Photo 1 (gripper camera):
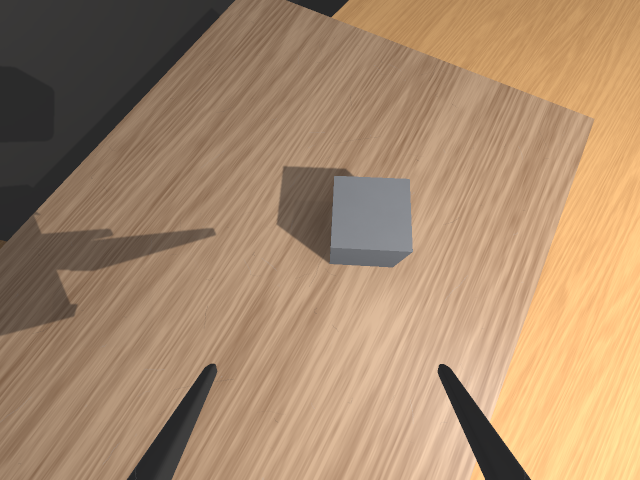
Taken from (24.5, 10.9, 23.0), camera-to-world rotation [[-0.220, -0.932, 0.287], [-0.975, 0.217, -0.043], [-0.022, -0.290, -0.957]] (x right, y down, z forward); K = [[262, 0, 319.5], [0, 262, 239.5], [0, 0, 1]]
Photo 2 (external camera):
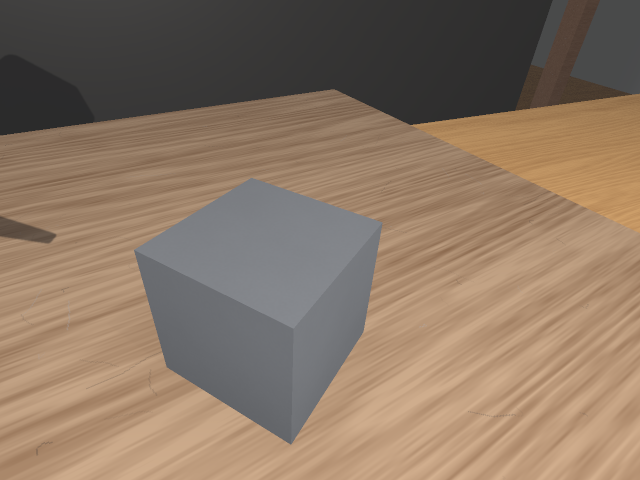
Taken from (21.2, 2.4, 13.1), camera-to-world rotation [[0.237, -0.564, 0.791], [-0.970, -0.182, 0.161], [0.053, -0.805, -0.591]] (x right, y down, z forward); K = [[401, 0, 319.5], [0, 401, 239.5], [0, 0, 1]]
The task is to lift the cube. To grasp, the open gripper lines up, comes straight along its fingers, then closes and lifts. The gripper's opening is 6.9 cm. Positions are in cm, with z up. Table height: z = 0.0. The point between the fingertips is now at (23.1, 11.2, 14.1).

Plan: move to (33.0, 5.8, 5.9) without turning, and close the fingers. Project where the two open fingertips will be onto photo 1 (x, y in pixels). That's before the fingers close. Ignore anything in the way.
(320, 184) and (415, 183)

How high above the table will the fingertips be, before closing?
5.9 cm

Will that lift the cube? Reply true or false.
false
